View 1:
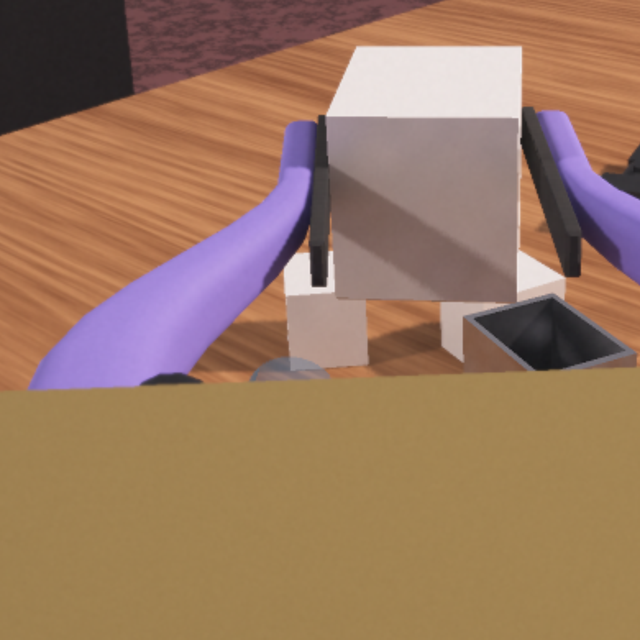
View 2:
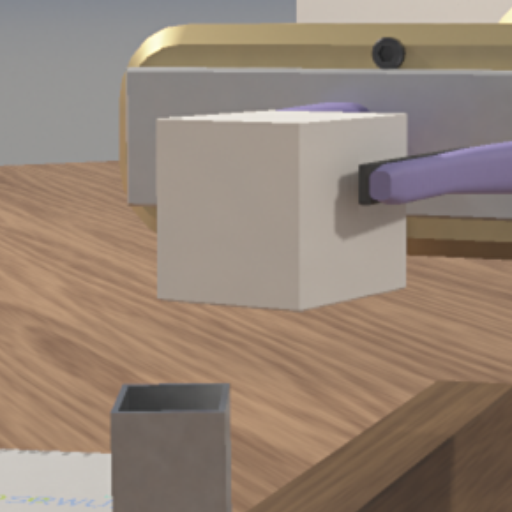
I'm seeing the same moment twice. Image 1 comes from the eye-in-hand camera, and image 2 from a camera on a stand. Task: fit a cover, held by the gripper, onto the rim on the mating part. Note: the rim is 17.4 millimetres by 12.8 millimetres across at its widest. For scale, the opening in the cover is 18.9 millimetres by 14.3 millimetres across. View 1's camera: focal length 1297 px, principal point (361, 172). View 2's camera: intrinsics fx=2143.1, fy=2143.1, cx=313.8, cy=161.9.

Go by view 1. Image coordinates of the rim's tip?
(547, 334)
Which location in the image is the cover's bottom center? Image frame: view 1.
(433, 253)
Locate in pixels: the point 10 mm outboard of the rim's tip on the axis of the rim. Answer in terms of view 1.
(548, 256)
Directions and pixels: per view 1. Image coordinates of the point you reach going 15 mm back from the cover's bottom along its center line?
(431, 126)
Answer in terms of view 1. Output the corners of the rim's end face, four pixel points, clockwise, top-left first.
(462, 316), (553, 292), (637, 352), (540, 381)
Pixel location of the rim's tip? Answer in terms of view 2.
(172, 397)
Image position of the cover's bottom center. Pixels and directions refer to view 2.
(284, 294)
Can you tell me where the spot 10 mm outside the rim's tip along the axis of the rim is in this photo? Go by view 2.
(170, 312)
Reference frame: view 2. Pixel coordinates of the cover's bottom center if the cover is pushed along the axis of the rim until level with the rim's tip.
(285, 401)
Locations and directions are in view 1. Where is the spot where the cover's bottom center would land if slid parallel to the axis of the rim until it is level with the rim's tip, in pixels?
(435, 350)
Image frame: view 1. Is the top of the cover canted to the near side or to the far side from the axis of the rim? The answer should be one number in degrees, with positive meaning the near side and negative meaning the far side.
+1
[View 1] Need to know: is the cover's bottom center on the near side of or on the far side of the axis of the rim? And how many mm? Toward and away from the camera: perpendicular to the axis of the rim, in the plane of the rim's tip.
4.1 mm to the near side
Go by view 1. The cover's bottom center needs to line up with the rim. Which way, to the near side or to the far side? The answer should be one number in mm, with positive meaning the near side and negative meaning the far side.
-4.1
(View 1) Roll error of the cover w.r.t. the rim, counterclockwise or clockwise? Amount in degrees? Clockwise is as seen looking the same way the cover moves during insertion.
32° clockwise
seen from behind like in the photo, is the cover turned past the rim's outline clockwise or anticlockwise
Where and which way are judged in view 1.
clockwise
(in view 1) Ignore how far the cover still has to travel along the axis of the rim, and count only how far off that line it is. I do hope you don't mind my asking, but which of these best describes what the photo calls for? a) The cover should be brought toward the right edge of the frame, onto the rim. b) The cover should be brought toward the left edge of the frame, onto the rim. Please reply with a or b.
a
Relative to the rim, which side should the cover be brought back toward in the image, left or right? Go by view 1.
Right
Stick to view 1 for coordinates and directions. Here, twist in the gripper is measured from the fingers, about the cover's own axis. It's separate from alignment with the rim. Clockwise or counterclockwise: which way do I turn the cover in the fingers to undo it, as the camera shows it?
counterclockwise
